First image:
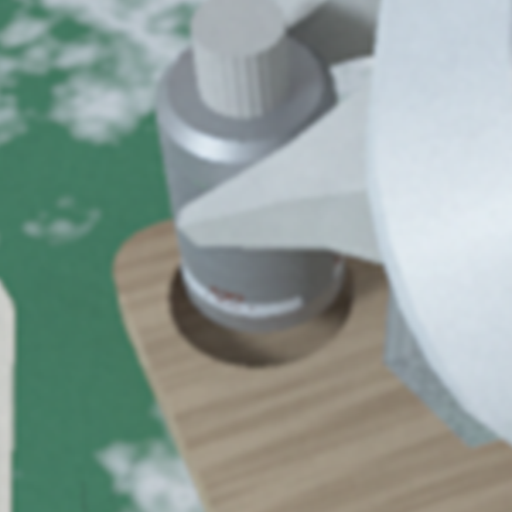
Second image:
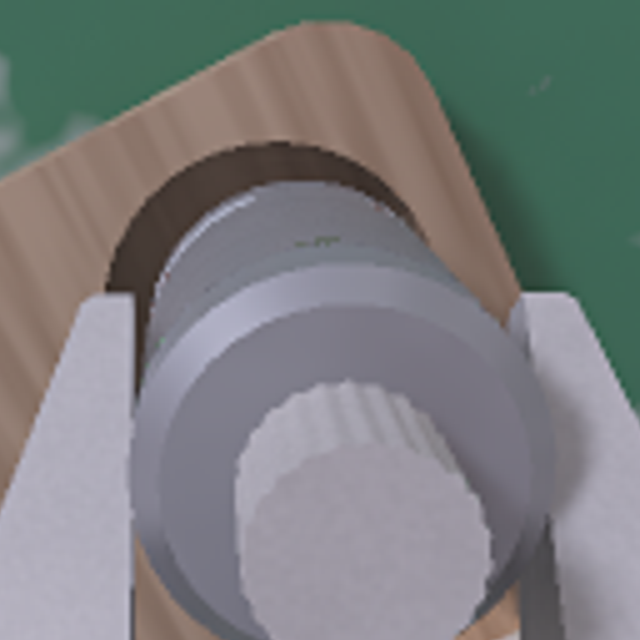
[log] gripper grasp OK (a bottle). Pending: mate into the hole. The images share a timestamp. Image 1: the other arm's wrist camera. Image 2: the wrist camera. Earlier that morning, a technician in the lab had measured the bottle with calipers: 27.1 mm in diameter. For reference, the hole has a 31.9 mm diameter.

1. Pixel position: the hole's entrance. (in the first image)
(261, 293)
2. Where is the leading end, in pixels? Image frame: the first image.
(265, 275)
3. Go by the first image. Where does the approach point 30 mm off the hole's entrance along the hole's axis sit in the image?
(248, 169)
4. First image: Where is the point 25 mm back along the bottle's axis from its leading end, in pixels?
(254, 175)
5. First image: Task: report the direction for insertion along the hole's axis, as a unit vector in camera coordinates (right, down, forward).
[0.02, 0.55, 0.83]
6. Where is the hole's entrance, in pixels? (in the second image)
(271, 315)
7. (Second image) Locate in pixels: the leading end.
(296, 326)
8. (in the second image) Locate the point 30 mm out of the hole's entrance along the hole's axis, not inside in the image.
(301, 403)
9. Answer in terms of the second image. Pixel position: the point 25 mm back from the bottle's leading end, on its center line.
(318, 400)
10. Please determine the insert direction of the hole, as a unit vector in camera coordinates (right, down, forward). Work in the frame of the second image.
[0.01, -0.31, 0.95]
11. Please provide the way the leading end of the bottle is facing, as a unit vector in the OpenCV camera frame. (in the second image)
[0.03, -0.31, 0.95]
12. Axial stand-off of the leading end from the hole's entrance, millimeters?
2.1 mm
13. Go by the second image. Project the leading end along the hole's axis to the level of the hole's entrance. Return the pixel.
(294, 321)
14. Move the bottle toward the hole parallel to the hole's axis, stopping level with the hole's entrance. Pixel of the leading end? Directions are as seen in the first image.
(266, 283)
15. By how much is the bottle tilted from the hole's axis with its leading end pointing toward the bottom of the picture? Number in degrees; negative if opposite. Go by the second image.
0
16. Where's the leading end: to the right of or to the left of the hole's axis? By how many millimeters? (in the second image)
right, 2.2 mm
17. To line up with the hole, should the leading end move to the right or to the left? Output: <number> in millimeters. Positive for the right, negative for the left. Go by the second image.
-2.2
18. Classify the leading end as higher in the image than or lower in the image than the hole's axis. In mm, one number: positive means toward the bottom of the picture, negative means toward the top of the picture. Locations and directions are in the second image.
0.6
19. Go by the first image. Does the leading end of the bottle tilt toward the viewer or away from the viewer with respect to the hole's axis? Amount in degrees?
away, 1°
